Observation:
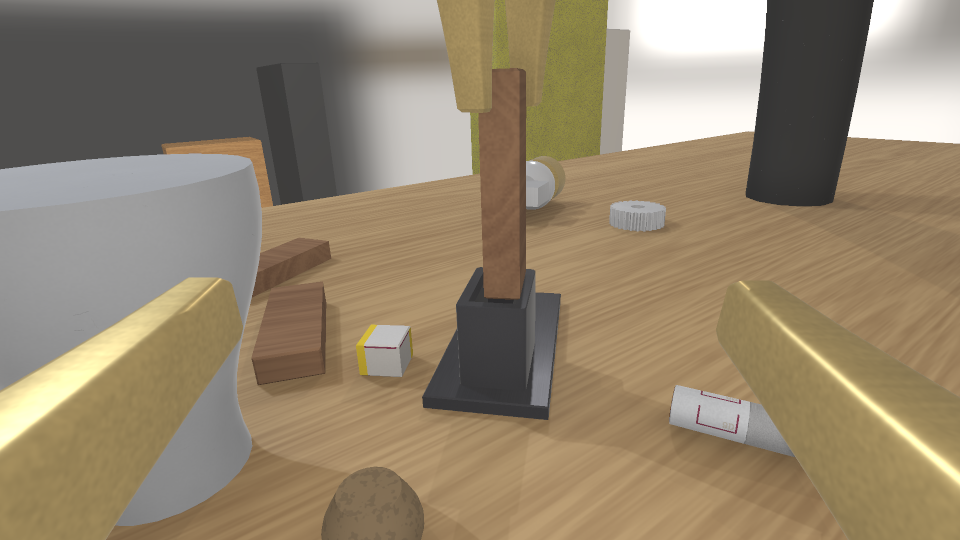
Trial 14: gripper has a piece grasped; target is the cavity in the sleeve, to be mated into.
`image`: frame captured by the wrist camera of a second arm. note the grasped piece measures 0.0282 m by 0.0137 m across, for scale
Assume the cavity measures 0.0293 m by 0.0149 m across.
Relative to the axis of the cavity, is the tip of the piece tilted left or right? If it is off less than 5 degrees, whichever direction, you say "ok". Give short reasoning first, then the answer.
Tip at (506, 285)
50 mm back along its center line: (504, 161)
If it were straight, that would be at (504, 161)
The difference has a component of 0.0 px right
At about 2.71 px/mm, that's 0.0 / 2.71 = 0.0 mm
Its top leans asin(0.0 / 50) = 0° that way
=> ok
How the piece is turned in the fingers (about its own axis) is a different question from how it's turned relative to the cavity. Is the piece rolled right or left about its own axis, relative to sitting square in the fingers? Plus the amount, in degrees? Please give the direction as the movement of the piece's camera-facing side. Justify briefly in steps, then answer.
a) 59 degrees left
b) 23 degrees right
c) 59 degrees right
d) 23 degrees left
Across its tip, its midline runs from (491, 285) to (520, 286)
Square in the fingers, that would run from (493, 283) to (518, 288)
So it's rolled about 23° right
=> b
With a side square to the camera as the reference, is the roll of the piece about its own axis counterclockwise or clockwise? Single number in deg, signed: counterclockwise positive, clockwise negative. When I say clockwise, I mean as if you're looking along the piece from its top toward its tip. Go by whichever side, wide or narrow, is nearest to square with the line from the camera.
-7
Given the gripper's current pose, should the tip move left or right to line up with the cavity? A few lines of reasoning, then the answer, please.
Tip at (506, 285), cavity at (498, 285)
Gap along the axis ≈ 0.1 mm
Pushed straight in, it lands at (506, 286)
Its miss has a component of 7.5 px right
Scale that way ≈ 2.46 px/mm
Offset = 7.5 / 2.46 = 3.0 mm
=> Left
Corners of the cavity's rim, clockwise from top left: (487, 272), (521, 273), (512, 301), (473, 299)
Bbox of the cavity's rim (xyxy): [473, 272, 521, 301]
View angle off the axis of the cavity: 67 degrees
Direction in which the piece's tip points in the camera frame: [0.03, 0.93, 0.36]
